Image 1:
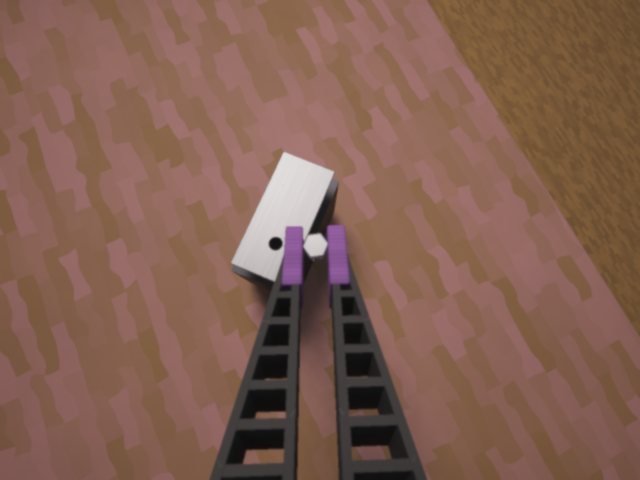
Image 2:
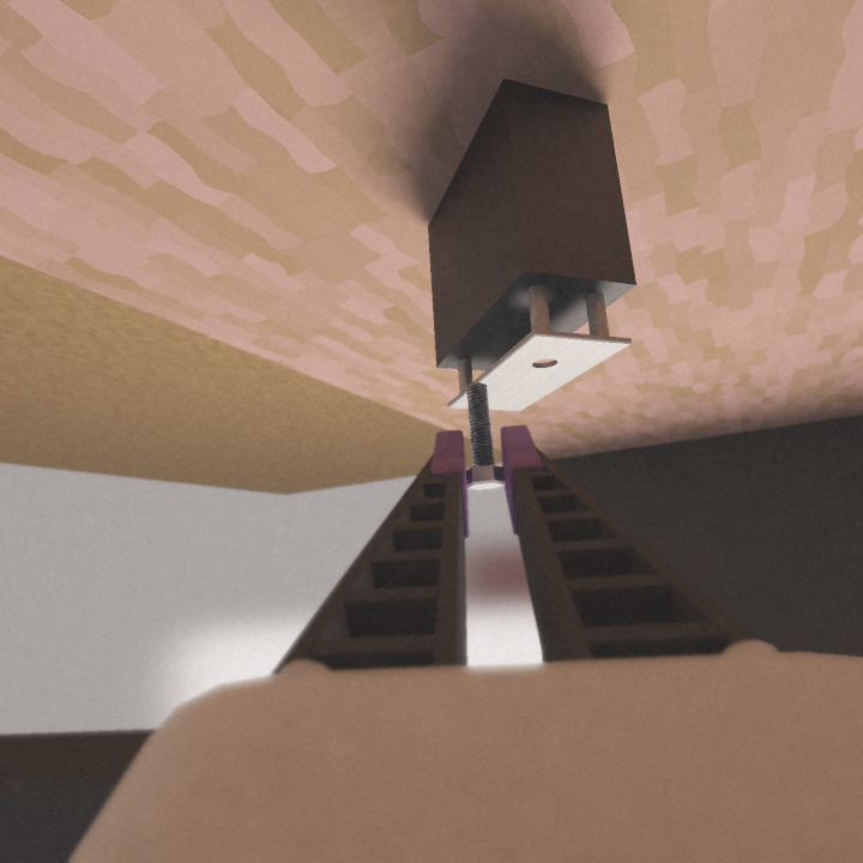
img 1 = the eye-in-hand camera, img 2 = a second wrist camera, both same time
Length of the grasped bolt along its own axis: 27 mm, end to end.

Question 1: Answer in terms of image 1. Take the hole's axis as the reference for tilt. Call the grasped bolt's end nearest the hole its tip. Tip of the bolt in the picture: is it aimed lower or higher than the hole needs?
higher
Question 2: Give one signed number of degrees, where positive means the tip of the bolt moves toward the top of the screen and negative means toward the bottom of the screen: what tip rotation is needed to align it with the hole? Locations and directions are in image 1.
-2
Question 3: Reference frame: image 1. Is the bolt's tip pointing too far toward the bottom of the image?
No
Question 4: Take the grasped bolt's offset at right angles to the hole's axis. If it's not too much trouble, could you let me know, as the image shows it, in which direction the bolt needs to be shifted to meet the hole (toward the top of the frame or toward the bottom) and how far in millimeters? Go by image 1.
Toward the top of the frame, 7.3 mm
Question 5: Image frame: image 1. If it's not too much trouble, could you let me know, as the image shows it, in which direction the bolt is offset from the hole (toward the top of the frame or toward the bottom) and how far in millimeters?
Toward the bottom of the frame, 7.3 mm
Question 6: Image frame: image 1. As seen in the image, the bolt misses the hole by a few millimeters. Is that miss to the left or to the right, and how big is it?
To the right, 20.0 mm
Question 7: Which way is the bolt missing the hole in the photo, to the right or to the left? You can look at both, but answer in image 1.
It's missing it to the right.
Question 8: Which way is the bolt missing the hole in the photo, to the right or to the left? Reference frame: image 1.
It's missing it to the right.
